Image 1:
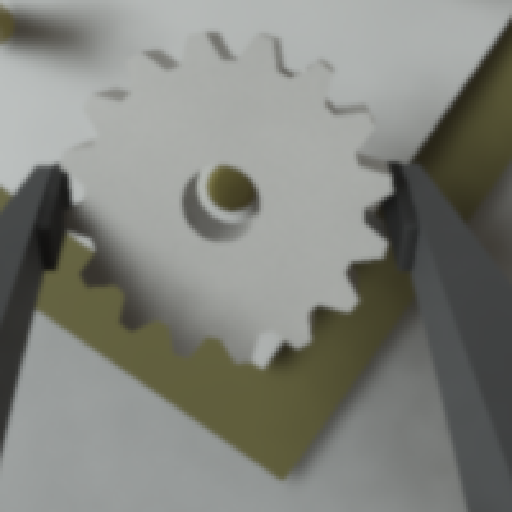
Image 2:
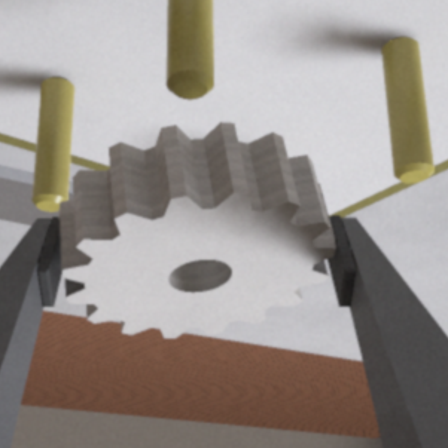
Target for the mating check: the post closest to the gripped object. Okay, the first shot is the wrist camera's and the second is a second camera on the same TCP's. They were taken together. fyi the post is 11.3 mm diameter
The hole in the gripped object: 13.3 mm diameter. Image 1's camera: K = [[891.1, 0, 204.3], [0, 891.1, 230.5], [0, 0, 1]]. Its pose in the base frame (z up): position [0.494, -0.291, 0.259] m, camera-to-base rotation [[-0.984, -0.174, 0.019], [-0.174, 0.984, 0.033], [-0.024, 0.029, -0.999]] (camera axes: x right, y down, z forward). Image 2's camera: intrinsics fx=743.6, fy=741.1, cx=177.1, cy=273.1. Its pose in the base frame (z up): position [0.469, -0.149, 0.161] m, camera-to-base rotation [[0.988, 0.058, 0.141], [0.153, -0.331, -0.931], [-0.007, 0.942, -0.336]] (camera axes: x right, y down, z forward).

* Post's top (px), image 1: (232, 186)
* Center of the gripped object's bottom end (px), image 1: (232, 187)
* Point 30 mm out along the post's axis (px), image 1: (233, 183)
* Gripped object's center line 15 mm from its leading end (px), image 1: (221, 202)
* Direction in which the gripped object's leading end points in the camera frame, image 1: [0.15, -0.22, 0.96]
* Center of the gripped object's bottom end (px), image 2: (190, 211)
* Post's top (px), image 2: (190, 90)
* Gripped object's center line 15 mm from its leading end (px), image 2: (199, 270)
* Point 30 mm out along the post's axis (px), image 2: (190, 207)
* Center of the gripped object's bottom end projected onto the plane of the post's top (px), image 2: (190, 88)
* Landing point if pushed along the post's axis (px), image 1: (231, 190)
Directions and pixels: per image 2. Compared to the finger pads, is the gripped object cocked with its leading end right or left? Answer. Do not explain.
Left
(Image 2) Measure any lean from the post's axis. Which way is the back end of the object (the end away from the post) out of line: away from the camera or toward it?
Toward it
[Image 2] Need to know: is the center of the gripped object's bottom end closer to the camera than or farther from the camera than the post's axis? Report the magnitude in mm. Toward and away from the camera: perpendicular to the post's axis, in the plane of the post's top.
Closer, 0.8 mm
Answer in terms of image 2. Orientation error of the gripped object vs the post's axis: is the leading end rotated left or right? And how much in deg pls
Left, 7°
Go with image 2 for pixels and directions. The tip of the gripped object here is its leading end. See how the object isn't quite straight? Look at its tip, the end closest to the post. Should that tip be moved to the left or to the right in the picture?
Right
